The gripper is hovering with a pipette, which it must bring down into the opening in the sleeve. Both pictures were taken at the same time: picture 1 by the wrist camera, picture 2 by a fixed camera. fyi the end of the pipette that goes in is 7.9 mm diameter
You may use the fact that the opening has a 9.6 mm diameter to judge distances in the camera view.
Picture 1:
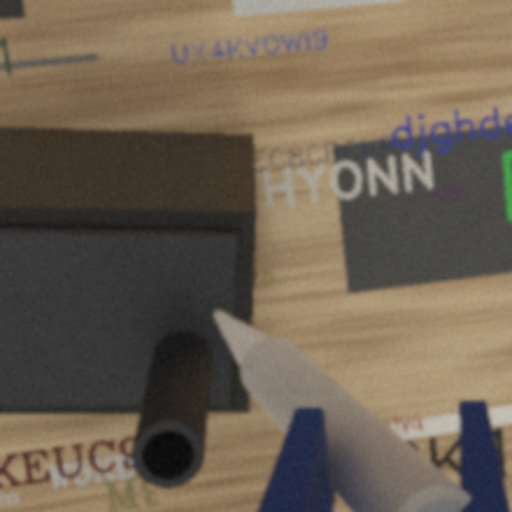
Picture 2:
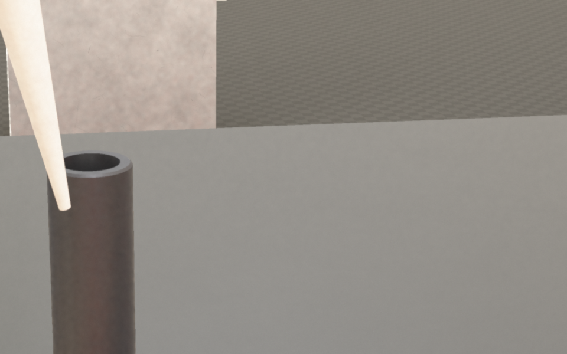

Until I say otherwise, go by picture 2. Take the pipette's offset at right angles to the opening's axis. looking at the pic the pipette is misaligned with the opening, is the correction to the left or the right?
to the right

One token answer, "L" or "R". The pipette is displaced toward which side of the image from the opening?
L

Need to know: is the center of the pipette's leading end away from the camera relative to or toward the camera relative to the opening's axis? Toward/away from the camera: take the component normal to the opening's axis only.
toward

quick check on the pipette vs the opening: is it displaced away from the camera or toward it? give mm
toward the camera, 29.0 mm

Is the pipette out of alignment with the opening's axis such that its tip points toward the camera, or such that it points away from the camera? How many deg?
away, 8°

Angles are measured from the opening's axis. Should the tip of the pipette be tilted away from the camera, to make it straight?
No
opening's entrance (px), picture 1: (168, 455)
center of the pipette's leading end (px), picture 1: (217, 314)
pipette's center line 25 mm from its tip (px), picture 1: (244, 341)
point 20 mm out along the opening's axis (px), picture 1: (161, 500)
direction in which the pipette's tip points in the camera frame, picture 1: [-0.35, -0.04, 0.93]
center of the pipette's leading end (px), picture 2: (64, 207)
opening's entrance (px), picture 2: (89, 162)
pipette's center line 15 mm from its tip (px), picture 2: (41, 107)
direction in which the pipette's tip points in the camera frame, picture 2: [0.13, 0.88, 0.45]
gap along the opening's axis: 2.7 mm
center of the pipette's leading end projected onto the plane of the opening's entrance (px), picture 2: (65, 226)
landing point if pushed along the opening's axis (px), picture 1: (218, 310)

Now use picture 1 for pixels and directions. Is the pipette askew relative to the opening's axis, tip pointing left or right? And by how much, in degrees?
left, 11°
